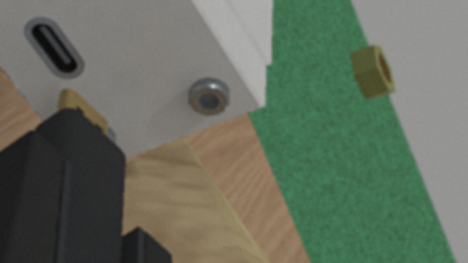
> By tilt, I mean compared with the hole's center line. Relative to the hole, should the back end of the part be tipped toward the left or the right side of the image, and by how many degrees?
Toward the left side, 3 degrees

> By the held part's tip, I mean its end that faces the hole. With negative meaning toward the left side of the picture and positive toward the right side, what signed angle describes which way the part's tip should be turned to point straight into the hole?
+3°

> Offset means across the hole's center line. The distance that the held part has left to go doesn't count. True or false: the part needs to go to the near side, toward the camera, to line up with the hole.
True

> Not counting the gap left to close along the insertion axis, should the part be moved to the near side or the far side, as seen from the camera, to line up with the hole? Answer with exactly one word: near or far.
near

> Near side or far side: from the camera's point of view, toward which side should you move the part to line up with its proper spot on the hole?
Near side

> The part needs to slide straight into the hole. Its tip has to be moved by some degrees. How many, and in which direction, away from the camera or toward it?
2 degrees, toward the camera.

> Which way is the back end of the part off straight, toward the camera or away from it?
Toward the camera, by 2°.

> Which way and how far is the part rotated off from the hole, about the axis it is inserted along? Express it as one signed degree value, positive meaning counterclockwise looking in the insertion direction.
+10°

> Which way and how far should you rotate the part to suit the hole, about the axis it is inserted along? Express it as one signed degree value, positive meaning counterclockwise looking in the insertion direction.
-10°

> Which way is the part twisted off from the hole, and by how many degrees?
Counterclockwise, 10°

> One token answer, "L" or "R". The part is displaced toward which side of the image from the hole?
R

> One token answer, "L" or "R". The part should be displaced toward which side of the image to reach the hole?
L
